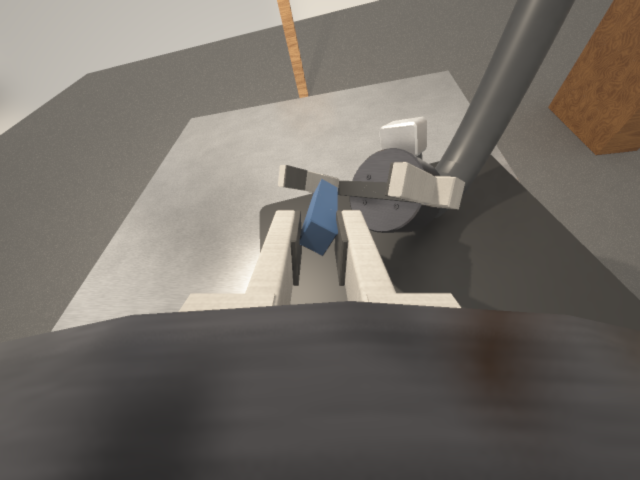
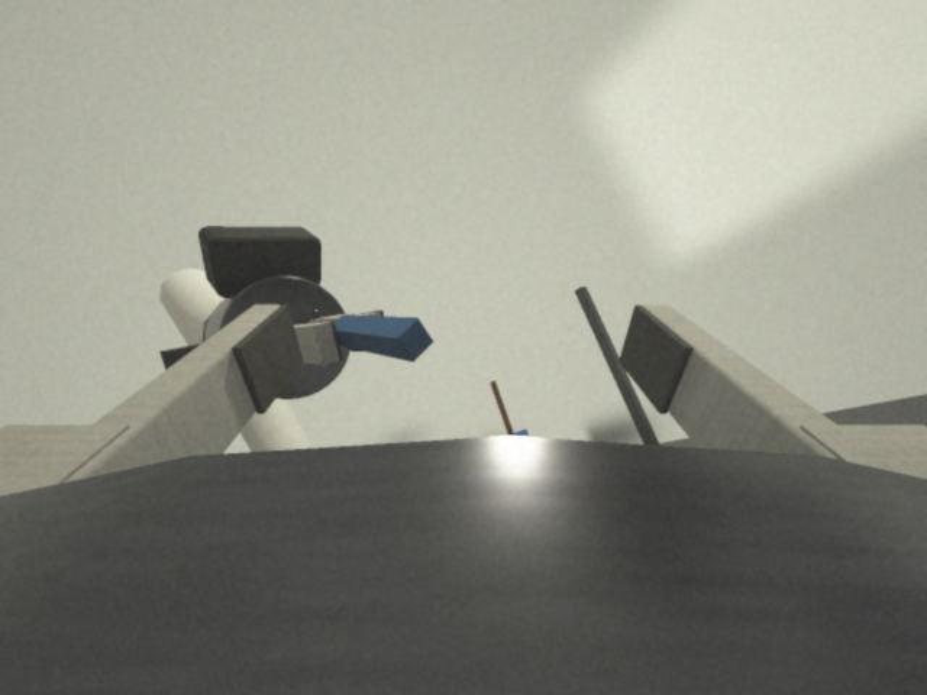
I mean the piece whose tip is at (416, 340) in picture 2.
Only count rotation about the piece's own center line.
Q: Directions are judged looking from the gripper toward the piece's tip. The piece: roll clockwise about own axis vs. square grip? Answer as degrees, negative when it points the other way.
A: 28

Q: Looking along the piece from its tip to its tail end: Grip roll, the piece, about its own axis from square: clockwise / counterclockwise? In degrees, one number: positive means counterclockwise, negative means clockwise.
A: 28

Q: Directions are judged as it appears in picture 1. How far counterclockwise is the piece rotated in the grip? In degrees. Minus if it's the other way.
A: -28
